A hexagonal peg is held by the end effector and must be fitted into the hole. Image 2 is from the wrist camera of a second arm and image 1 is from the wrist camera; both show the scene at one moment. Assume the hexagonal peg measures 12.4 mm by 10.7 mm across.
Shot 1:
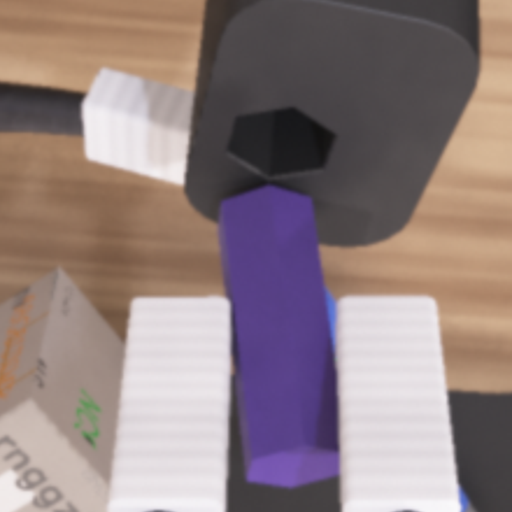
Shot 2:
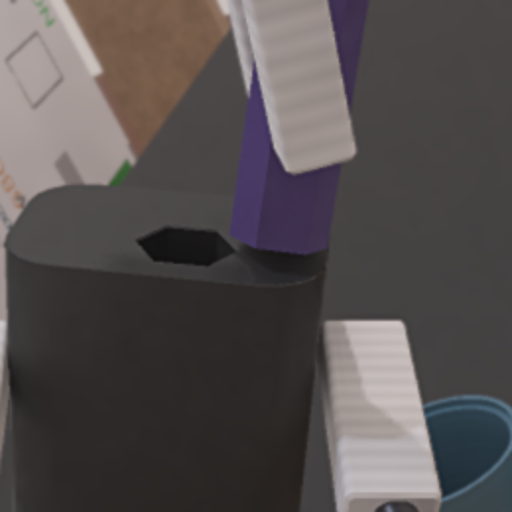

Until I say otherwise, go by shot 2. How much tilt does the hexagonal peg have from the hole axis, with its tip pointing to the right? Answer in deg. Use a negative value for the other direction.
-4
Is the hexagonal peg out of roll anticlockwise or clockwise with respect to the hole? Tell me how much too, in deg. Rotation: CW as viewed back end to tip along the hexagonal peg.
6° anticlockwise
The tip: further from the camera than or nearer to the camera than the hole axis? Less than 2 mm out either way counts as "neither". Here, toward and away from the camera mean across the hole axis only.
neither
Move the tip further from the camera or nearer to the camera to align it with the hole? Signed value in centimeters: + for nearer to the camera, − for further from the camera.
0.0
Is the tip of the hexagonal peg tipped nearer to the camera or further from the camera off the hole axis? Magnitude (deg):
11° nearer
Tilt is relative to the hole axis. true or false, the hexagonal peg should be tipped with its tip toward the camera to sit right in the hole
false
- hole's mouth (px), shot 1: (280, 144)
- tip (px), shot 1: (263, 213)
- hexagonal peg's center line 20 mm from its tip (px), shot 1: (283, 364)
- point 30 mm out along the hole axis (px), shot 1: (262, 372)
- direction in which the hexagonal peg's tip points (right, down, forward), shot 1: [-0.11, -0.90, 0.42]
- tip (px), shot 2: (278, 241)
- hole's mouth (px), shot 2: (186, 245)
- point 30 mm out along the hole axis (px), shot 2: (198, 3)
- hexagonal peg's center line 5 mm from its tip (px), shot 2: (284, 202)
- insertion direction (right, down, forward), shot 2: [-0.04, 0.87, 0.50]
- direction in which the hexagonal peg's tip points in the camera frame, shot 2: [-0.12, 0.94, 0.32]
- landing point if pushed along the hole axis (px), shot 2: (277, 252)
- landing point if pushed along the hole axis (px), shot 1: (264, 204)
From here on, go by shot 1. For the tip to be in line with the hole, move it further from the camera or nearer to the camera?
nearer
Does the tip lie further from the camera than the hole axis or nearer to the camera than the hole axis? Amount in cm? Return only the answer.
1.1 cm further
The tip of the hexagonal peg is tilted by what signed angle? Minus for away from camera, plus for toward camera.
+5°
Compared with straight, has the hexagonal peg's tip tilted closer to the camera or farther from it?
Closer to the camera.
